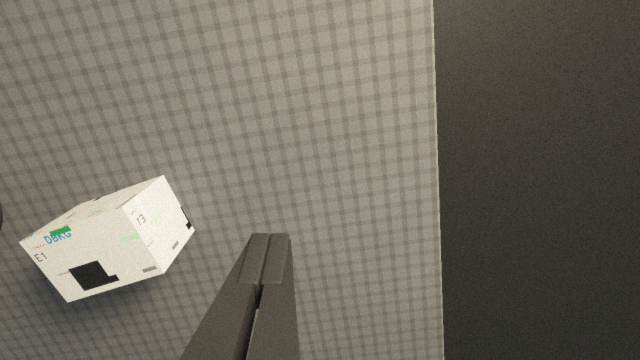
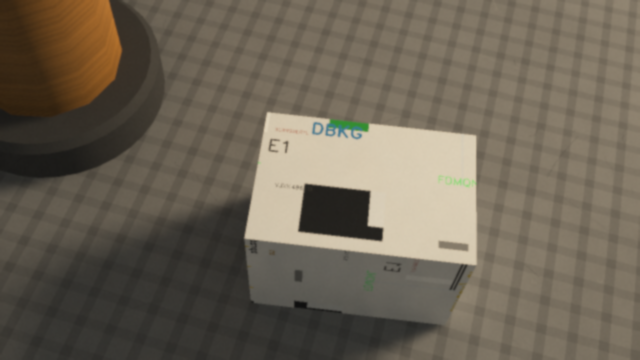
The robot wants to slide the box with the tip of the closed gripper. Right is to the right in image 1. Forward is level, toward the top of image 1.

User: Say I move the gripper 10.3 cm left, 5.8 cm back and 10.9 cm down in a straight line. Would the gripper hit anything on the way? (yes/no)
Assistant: yes
